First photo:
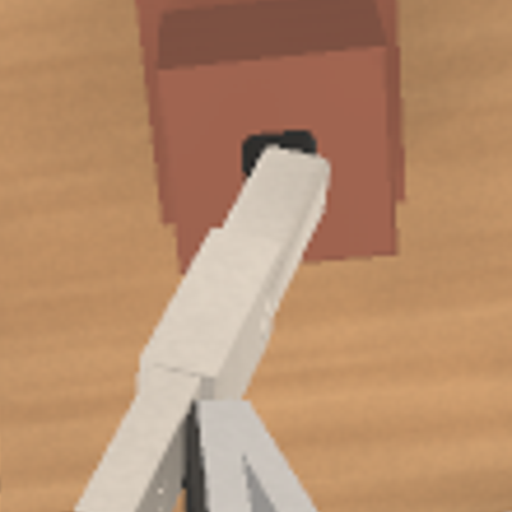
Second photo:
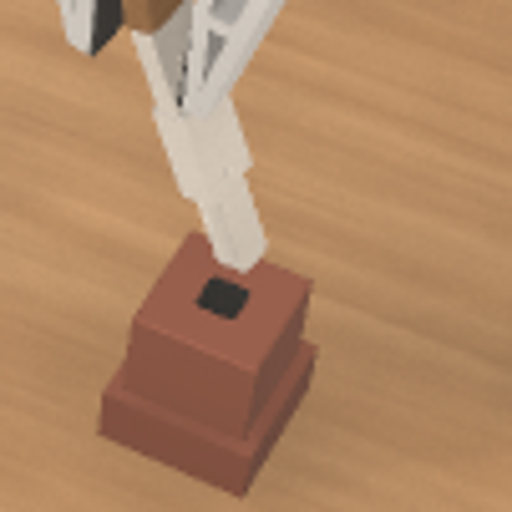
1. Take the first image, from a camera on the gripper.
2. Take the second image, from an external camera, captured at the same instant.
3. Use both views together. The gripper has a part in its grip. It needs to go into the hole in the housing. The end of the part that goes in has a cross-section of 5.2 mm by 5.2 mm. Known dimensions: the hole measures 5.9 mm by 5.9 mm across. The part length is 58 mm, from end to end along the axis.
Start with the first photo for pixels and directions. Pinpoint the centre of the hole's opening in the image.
(280, 166)
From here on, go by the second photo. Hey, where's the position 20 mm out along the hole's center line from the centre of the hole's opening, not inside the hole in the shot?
(240, 195)
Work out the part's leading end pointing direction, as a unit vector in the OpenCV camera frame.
[0.32, 0.60, 0.74]
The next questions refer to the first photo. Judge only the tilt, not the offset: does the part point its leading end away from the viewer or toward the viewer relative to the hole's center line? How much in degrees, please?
6.8 deg toward
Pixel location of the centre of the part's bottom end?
(294, 179)
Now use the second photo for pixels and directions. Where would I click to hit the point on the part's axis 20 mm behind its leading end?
(206, 147)
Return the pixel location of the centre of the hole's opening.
(223, 298)
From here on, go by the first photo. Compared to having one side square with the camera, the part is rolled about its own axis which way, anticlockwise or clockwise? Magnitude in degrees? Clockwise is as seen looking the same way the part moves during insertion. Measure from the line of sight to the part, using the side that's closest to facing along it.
16.3 deg anticlockwise
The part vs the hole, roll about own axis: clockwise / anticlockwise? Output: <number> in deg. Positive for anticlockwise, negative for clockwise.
-11.6
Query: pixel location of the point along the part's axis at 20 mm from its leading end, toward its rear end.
(216, 332)
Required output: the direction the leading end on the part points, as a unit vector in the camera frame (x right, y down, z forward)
[0.36, -0.59, 0.72]
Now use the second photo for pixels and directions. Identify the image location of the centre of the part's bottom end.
(242, 253)
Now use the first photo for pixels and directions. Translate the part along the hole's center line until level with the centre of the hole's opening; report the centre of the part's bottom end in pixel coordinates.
(290, 142)
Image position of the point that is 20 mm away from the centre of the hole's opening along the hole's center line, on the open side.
(290, 277)
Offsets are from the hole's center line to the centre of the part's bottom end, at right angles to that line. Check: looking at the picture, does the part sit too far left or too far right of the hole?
Too far right
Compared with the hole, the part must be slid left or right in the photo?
Left
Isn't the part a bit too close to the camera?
Yes
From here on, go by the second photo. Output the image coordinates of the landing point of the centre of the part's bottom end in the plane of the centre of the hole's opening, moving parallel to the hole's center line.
(236, 290)
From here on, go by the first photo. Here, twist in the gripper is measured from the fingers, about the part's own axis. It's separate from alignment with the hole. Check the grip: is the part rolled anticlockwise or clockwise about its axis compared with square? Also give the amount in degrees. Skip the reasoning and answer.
3.1 deg clockwise
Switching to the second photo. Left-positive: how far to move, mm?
1.5 mm
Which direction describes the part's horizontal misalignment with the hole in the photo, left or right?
Right
